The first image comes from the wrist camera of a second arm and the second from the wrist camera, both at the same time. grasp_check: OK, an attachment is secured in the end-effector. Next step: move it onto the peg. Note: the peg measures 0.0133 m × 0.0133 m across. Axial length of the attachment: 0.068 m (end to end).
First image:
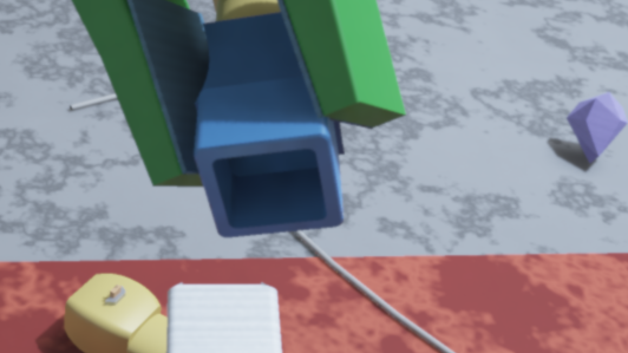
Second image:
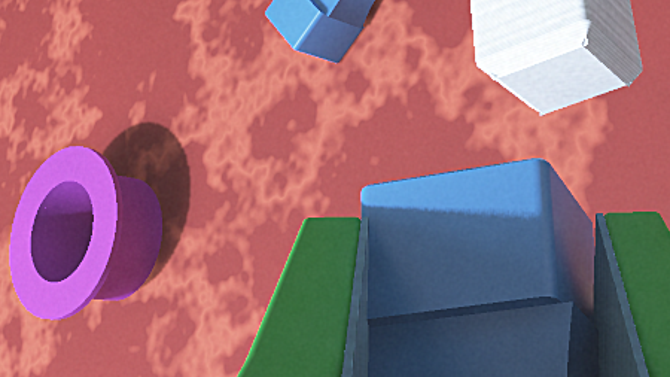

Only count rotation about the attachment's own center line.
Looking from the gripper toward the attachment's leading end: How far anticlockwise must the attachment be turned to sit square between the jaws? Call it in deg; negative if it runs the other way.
-20

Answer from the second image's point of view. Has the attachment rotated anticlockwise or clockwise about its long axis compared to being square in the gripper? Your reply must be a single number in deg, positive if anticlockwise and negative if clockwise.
20

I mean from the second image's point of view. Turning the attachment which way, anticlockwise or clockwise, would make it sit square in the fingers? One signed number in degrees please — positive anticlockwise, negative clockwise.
-20

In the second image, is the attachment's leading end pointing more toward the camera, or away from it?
away

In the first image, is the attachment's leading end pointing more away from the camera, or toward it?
toward
